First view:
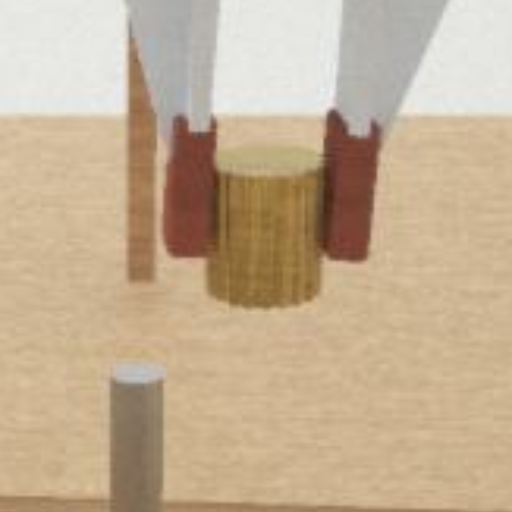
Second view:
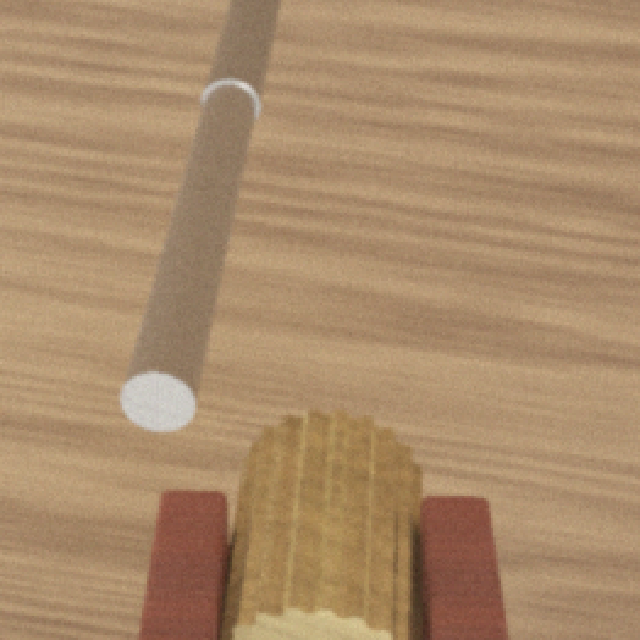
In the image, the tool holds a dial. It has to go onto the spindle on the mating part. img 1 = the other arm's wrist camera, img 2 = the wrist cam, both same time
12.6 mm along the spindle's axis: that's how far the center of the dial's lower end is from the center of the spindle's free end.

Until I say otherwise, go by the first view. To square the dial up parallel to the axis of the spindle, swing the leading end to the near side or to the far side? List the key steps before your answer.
If it were straight, the dial would be seen about 71° from end-on
It's seen about 69° from end-on
Its back end leans 71 - 69 = 2° to the near side, so its leading end points to the far side
Final answer: near side
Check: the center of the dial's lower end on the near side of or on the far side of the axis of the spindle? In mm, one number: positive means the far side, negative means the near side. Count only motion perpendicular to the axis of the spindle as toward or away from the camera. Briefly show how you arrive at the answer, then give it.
The first view: leading end at [263, 288], spindle at [136, 373]
The second view: leading end at [332, 475], spindle at [157, 402]
Let g be the gap along the axis, d the offset away from the first view's camera, and s the offset to the right in the first view
s ≈ 19.9 mm
In the first view it looks 13.6 mm out along the axis: 0.93 g + 0.36 d - 0.01 s = 13.6
In the second view it looks 2.8 mm out along the axis: 0.71 g - 0.7 d - 0.09 s = 2.8
Solving: g = 12.5 mm, d = 6.1 mm
Final answer: 6.1
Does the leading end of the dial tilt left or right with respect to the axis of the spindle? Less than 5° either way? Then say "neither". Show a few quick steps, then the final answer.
Leading end at [263, 288]
20 mm back along its center line: [266, 168]
If it were straight, that would be at [266, 167]
The difference has a component of 0.8 px left
At about 6.5 px/mm, that's 0.8 / 6.5 = 0.1 mm
Its back end leans asin(0.1 / 20) = 0° that way
Final answer: neither
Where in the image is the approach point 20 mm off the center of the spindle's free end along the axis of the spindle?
[137, 255]
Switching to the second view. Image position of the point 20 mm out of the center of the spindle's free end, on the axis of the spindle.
[121, 552]
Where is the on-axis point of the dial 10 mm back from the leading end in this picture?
[325, 563]
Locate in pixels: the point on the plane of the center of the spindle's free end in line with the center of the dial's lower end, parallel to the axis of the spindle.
[338, 385]
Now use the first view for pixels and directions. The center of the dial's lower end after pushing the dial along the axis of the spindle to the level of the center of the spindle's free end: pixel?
[261, 362]
